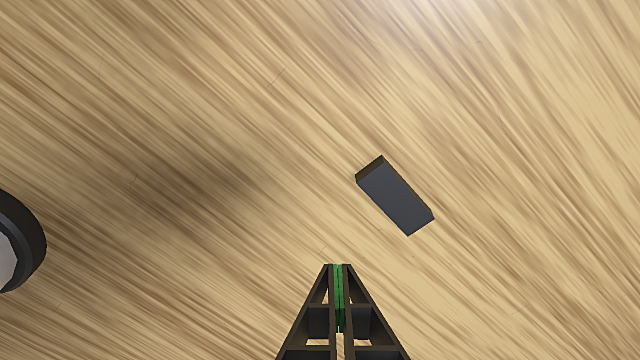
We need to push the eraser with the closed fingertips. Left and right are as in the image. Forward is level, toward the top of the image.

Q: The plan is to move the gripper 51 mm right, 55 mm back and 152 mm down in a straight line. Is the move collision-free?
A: No.
